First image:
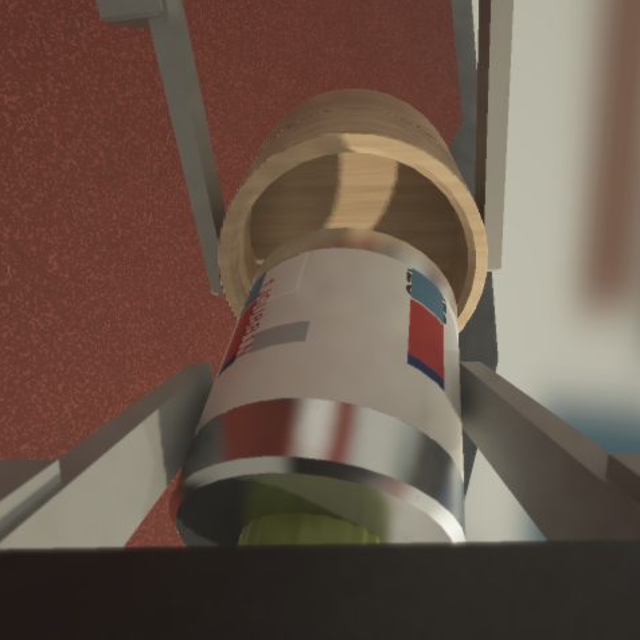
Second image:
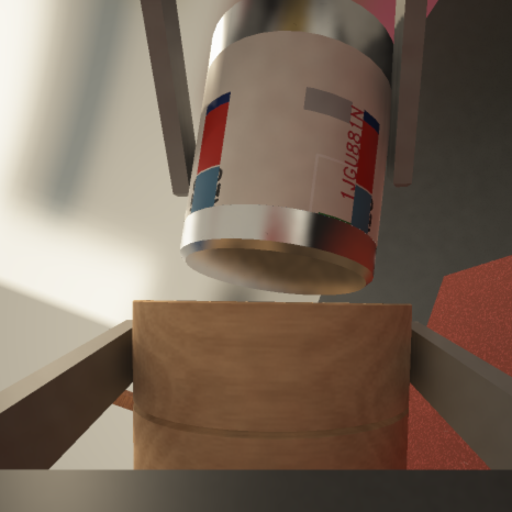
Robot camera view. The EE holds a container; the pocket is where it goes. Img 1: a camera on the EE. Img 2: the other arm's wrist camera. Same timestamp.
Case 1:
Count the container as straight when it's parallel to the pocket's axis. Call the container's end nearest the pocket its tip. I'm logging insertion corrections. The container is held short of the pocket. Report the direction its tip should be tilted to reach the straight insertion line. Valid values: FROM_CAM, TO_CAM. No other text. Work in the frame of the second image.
FROM_CAM
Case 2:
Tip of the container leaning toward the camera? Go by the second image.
Yes
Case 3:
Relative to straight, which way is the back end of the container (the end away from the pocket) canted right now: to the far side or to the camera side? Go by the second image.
Far side
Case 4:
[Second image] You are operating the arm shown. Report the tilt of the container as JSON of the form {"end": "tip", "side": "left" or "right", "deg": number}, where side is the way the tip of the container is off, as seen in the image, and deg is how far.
{"end": "tip", "side": "left", "deg": 7}
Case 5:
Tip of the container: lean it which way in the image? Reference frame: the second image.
Right
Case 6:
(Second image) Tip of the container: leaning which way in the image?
Left
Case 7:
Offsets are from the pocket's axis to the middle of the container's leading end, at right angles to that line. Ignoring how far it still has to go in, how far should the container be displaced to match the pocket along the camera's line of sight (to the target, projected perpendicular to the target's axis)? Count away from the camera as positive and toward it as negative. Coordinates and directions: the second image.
-8.8 mm
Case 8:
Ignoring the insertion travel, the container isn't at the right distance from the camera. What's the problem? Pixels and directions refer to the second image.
It's too far from the camera.
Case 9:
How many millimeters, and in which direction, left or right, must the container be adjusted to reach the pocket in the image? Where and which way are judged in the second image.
0.7 mm, left
